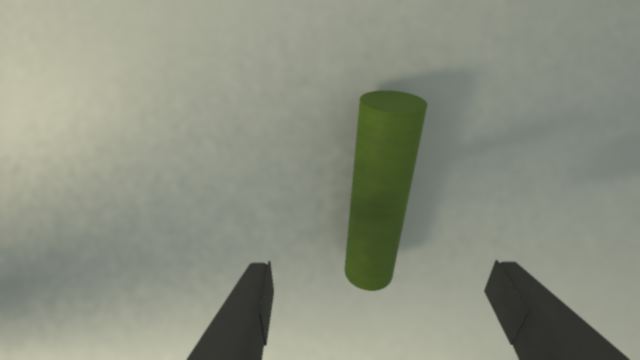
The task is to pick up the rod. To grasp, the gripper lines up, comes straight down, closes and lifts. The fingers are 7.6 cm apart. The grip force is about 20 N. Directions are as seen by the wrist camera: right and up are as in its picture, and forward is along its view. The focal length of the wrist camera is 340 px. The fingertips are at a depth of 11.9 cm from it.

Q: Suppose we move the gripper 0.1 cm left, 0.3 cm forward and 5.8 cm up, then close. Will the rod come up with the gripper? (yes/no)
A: yes

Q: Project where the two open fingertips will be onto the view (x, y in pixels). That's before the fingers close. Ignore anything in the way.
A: [271, 112] and [481, 111]
